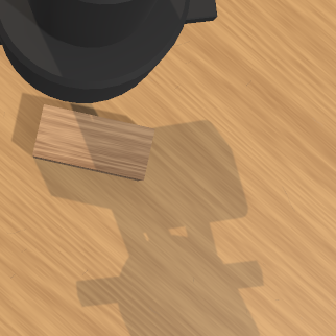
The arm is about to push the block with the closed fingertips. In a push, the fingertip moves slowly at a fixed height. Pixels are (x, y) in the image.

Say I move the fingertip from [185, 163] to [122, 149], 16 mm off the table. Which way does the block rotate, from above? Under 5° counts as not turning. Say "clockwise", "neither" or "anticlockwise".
neither
